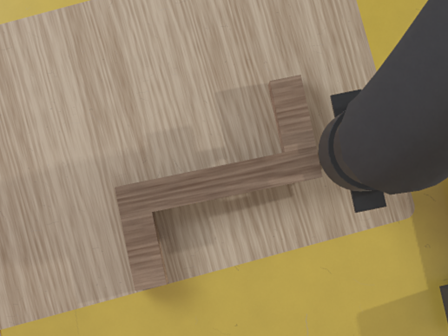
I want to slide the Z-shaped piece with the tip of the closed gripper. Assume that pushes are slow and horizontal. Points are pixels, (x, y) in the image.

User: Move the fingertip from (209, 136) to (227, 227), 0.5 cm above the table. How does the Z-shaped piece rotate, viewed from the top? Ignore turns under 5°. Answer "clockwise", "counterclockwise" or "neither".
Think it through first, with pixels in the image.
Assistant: In the image, it goes mostly down.
The center of mass is at (218, 182).
The push's line passes through the center of mass.
Pushing down, through the center of mass, slides it with almost no turn.
Answer: neither
